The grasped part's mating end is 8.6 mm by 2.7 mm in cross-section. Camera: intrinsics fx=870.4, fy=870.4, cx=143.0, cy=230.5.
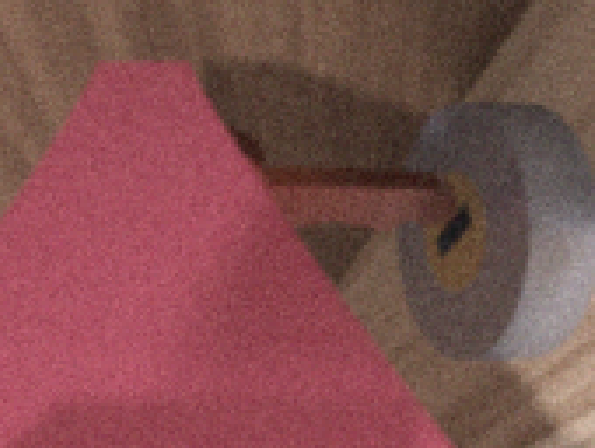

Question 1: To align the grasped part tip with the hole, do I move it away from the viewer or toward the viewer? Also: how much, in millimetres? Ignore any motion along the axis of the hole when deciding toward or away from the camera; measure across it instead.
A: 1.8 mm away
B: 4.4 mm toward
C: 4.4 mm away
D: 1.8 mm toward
C

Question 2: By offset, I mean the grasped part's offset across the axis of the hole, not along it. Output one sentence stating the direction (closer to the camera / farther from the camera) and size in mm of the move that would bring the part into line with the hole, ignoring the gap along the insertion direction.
Move it 4.4 mm farther from the camera.

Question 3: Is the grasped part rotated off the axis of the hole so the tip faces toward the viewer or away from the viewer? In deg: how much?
7 deg toward

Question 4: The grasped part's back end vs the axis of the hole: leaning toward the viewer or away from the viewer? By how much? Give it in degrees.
7 deg away

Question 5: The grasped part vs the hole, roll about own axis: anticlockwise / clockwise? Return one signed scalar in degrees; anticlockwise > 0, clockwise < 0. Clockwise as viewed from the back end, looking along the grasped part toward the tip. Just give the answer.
3

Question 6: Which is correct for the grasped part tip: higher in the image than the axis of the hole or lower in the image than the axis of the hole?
higher

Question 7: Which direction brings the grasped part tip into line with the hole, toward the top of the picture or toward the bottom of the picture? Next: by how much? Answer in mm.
3.2 mm down

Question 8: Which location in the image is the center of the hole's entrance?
(453, 231)

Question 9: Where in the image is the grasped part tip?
(453, 204)

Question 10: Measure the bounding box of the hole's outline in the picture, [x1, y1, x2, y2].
[435, 200, 474, 260]

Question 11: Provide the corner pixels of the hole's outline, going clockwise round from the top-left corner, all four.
(466, 200), (474, 222), (441, 260), (435, 239)

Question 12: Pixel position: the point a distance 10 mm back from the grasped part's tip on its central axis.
(368, 201)

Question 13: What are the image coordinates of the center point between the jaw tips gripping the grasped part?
(143, 162)

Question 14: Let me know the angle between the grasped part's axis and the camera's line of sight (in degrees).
68

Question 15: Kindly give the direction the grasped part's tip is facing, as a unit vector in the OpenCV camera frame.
[1.00, 0.03, 0.04]

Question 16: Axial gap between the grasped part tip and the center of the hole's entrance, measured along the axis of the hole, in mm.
2.5 mm

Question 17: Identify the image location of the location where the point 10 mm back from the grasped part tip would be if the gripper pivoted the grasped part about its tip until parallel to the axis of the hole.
(372, 204)

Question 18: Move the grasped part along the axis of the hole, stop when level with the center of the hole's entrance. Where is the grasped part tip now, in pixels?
(472, 204)
